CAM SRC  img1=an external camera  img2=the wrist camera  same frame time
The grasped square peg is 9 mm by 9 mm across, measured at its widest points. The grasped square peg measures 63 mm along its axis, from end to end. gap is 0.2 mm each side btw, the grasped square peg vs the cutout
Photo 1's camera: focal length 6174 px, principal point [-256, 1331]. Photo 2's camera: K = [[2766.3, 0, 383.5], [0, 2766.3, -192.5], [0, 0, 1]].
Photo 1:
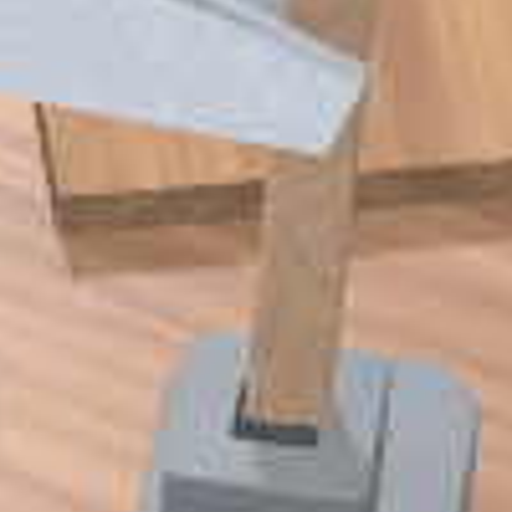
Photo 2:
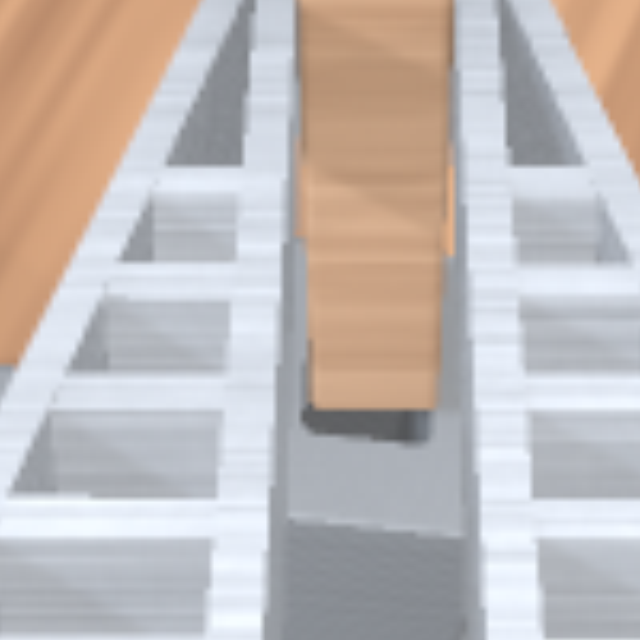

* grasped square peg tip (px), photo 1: [288, 397]
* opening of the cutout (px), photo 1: [278, 412]
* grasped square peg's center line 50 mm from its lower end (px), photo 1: [331, 3]
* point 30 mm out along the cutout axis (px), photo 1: [294, 210]
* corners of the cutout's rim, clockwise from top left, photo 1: [242, 376], [328, 387], [315, 449], [229, 438]
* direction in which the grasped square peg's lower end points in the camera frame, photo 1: [-0.02, 0.69, 0.72]
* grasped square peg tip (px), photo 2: [375, 352]
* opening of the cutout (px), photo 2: [369, 379]
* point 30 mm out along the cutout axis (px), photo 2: [440, 169]
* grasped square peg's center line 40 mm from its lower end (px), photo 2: [375, 39]
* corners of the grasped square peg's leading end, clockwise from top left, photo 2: [312, 295], [437, 295], [439, 410], [310, 410]
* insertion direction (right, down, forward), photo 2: [-0.15, 0.61, 0.78]
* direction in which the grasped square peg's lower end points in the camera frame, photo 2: [0.00, 0.62, 0.78]
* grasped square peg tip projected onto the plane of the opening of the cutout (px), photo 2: [369, 367]
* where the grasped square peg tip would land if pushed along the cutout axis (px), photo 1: [287, 413]
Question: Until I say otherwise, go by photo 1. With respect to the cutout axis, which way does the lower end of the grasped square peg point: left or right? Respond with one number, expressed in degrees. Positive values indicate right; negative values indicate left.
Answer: -1
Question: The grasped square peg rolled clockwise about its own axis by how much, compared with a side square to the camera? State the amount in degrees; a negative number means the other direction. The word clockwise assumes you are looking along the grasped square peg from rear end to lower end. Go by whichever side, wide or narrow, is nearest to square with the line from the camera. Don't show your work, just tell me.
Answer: 2
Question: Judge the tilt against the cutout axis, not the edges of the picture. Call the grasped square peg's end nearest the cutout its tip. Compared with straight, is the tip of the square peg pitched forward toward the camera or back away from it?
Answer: The tip is pitched forward toward the camera.
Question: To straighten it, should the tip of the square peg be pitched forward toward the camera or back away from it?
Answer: The tip should be pitched back away from the camera.
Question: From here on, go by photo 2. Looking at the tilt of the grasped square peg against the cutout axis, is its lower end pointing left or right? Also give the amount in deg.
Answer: right, 9°
